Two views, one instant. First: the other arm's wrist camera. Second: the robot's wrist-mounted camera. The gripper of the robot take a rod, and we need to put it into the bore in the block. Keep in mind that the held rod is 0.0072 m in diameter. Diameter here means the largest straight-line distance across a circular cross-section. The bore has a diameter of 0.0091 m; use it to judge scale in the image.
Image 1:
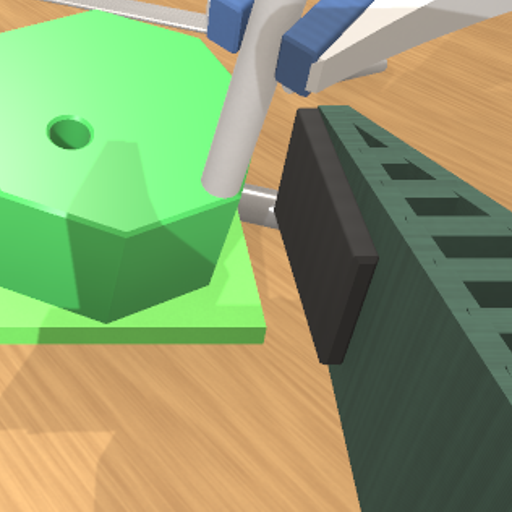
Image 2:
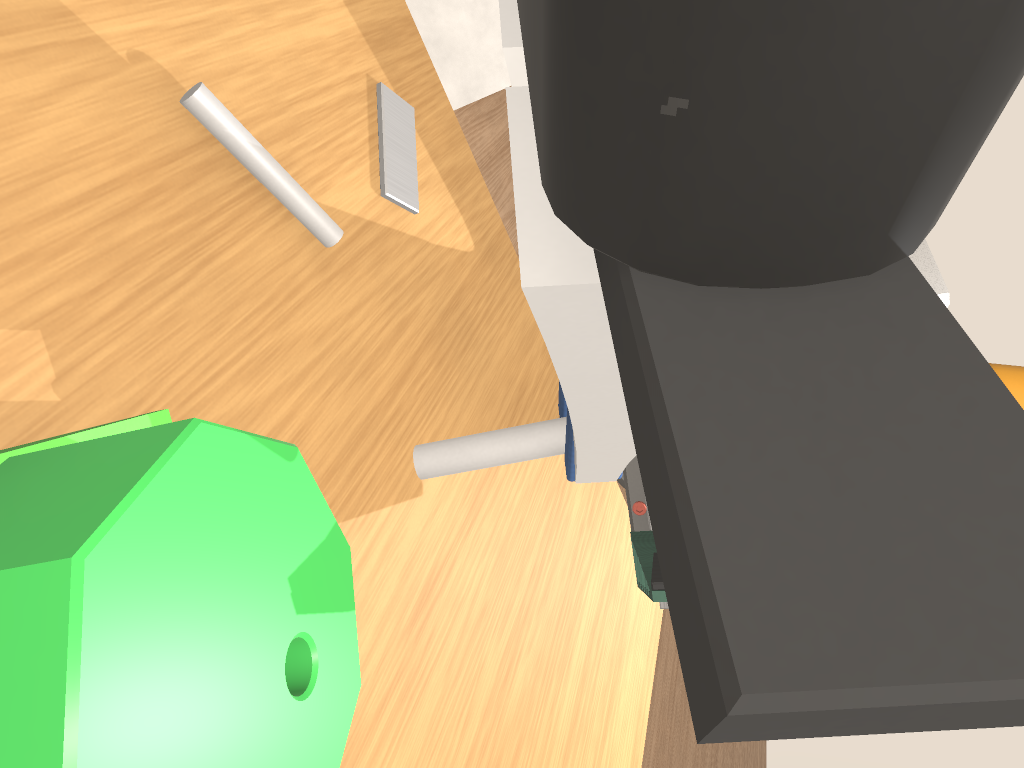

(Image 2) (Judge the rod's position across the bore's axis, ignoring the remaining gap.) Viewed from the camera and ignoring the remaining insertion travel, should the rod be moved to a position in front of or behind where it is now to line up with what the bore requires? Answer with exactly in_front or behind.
in_front

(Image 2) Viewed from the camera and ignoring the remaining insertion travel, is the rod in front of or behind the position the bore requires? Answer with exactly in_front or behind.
behind

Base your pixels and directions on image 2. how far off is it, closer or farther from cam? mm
farther, 19.3 mm

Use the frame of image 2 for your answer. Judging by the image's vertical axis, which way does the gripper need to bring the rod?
Down
